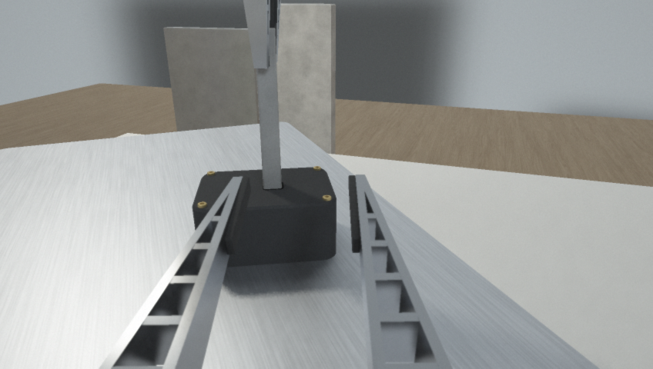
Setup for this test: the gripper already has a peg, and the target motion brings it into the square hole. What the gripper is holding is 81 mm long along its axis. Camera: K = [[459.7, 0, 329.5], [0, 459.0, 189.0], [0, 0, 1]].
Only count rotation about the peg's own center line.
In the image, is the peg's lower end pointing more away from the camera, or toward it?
Away
